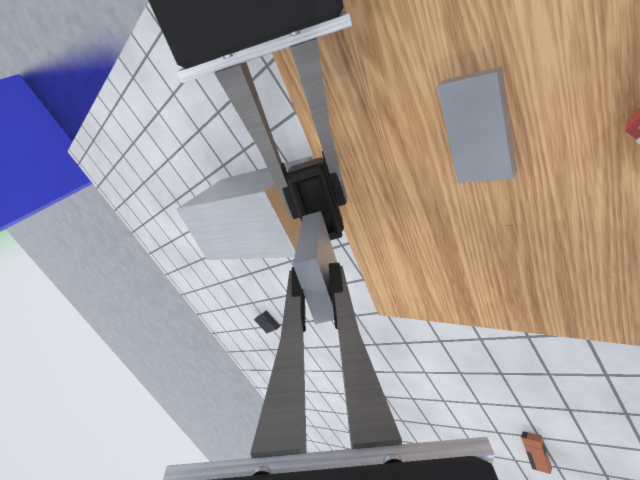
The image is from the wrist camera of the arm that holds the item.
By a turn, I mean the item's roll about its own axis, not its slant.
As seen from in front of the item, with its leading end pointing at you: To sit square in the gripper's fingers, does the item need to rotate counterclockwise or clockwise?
counterclockwise
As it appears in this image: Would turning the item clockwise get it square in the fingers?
yes
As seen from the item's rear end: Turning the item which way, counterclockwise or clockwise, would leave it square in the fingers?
clockwise
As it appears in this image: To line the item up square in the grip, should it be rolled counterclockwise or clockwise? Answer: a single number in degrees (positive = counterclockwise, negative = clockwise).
-12
